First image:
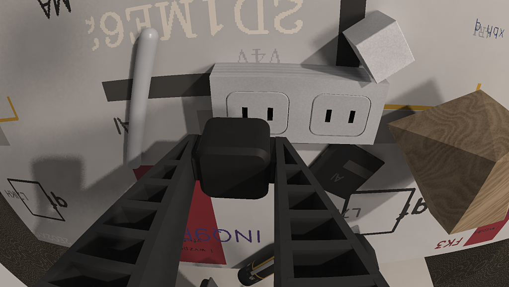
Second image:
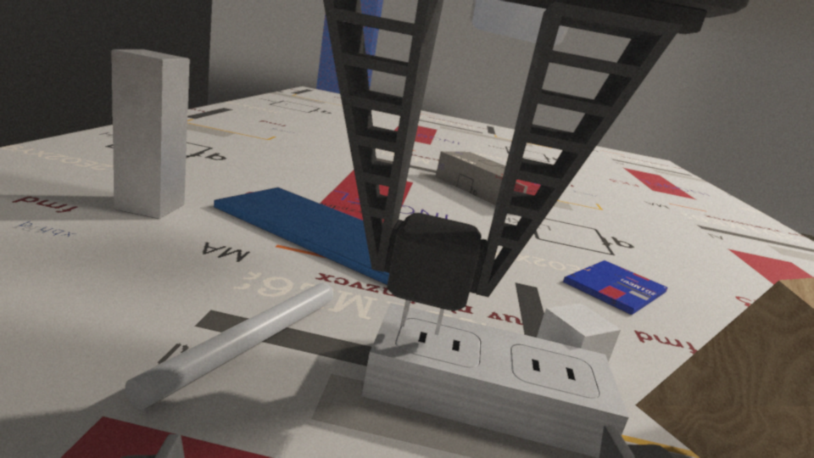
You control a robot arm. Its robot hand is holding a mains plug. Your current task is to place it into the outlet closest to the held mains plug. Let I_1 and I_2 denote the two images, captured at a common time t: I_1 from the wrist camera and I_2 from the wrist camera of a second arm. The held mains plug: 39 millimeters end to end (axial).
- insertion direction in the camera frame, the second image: [-0.18, 0.92, 0.34]
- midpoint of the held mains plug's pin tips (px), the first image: [240, 122]
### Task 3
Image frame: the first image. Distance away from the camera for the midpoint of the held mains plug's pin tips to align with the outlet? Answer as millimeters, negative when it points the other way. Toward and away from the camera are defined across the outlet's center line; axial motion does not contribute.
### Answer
-2.6
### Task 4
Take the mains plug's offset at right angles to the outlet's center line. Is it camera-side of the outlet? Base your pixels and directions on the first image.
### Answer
No.
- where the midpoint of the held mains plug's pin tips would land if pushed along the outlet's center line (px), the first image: [241, 116]
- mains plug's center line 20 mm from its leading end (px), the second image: [431, 278]
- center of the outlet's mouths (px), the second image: [439, 341]
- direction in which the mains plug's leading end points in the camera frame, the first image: [0.05, -0.61, 0.79]
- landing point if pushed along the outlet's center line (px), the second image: [417, 338]
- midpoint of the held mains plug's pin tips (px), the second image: [420, 327]
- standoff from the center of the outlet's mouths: 5.0 mm
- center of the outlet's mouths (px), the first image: [257, 113]
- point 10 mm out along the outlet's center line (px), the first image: [256, 124]
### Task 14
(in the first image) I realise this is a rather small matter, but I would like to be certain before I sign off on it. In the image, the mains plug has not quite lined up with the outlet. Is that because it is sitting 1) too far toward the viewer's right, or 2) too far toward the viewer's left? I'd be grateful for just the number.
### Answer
2
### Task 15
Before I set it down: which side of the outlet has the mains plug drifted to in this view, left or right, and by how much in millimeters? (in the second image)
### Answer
Left, 8.0 millimeters
